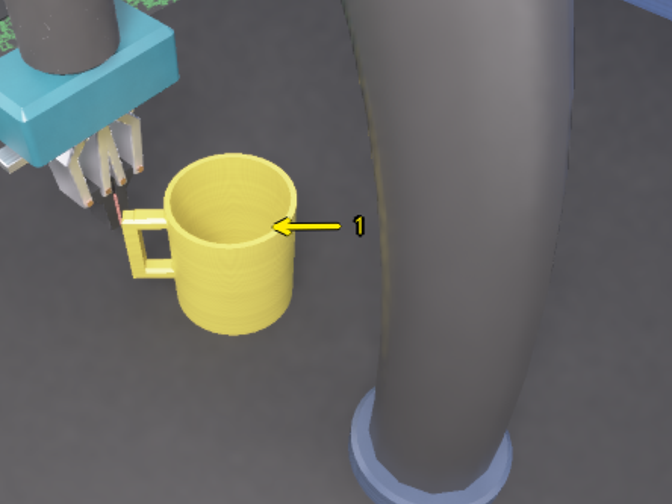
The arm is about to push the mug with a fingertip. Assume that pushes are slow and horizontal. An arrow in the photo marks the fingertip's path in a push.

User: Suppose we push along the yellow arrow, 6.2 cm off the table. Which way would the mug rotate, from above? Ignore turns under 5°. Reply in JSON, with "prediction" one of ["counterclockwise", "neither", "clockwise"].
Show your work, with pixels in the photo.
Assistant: The push goes from [338, 226] to [276, 226].
In the photo, it goes mostly left.
The center of mass is at [223, 253]. Projected to the push's height, it's at [222, 227].
The push's line passes through the center of mass.
Pushing left, through the center of mass, slides it with almost no turn.
Answer: {"prediction": "neither"}
